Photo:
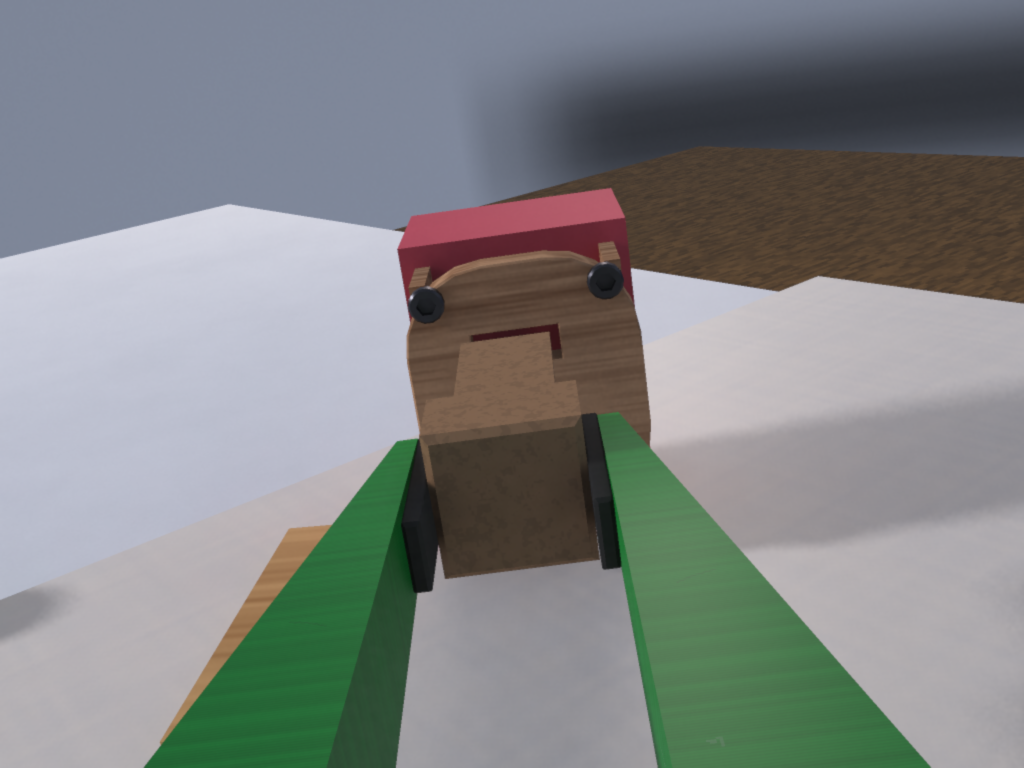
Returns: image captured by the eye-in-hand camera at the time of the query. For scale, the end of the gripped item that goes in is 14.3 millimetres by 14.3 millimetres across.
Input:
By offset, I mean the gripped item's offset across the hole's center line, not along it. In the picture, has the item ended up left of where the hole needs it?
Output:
Yes

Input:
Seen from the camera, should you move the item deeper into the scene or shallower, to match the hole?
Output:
Deeper

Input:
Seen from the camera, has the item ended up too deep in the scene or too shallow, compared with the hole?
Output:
Too shallow

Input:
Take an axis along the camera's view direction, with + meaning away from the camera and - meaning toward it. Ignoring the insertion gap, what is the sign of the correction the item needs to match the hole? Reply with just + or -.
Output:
+
